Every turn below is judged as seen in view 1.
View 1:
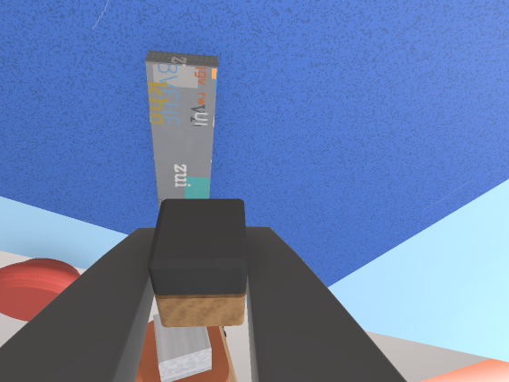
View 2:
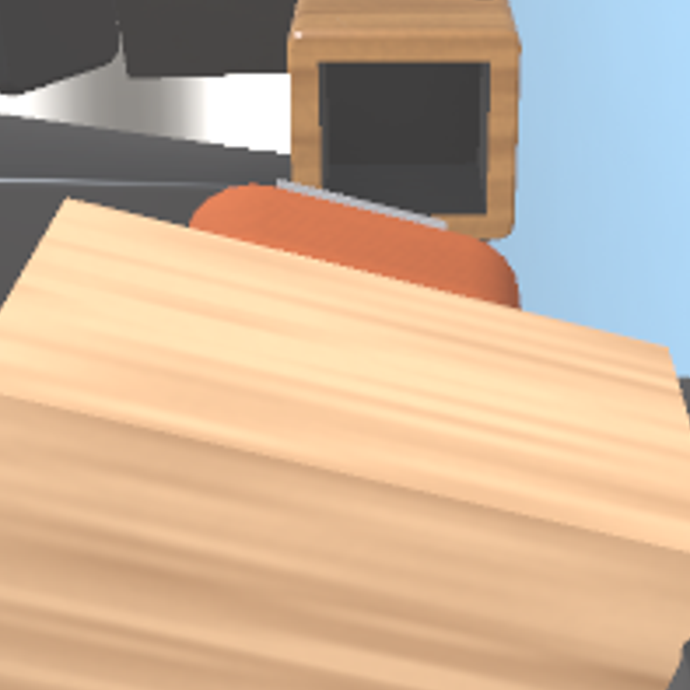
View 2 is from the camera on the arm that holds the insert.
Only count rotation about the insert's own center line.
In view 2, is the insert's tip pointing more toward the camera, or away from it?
Away
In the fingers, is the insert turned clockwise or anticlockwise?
Anticlockwise
